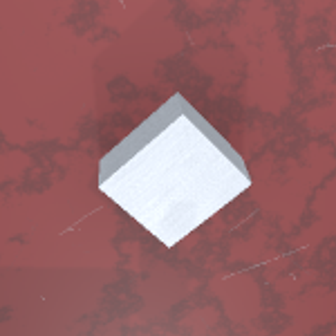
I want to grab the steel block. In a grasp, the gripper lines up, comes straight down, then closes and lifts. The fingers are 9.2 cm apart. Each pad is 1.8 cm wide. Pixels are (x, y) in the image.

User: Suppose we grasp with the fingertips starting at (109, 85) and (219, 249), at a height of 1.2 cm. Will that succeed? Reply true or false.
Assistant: true
